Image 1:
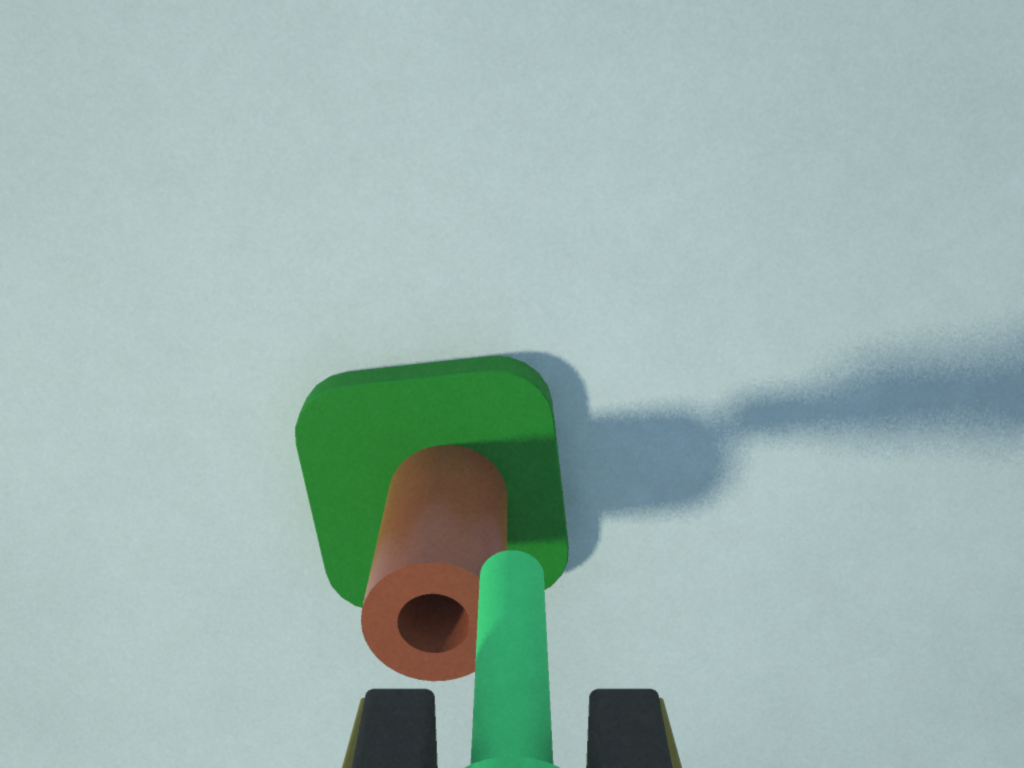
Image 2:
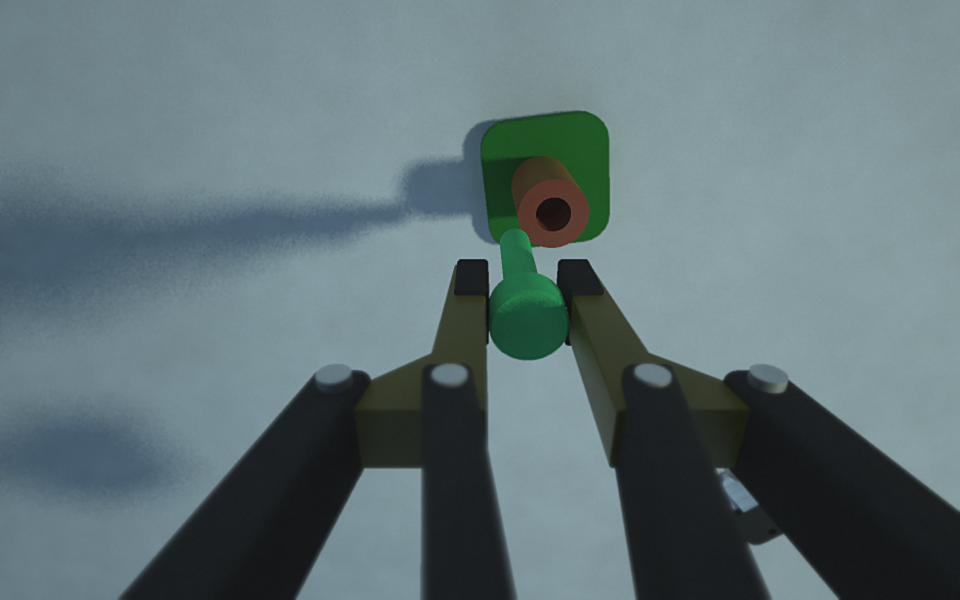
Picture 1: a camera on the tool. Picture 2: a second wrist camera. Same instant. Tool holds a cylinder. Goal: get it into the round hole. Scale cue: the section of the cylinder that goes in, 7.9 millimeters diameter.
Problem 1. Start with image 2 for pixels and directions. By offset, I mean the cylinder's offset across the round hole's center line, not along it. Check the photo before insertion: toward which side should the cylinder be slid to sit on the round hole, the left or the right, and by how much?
The right, 11.9 mm
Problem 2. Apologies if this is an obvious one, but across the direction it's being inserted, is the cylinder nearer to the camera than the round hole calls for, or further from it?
further
